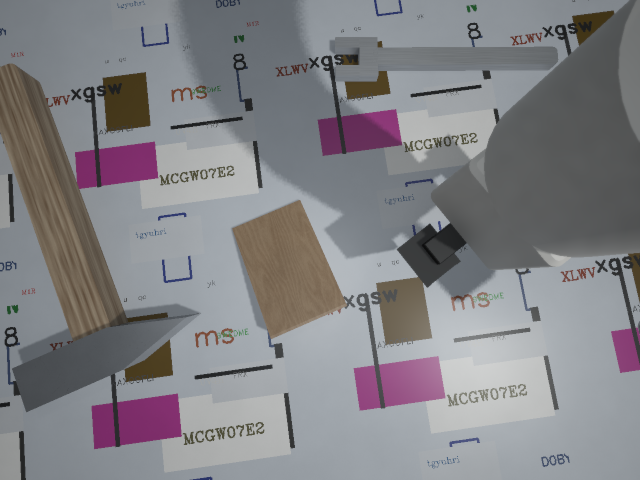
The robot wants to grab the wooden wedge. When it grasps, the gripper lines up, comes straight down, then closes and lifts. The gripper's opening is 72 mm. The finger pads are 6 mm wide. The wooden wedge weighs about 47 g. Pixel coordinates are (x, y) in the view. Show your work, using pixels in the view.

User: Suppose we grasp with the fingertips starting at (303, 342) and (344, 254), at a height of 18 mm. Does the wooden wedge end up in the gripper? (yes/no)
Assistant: Way in: clear.
The fingers overlap it by 8 mm from their tips.
They meet a corner or a slope.
That's too steep for friction to hold.
Answer: no
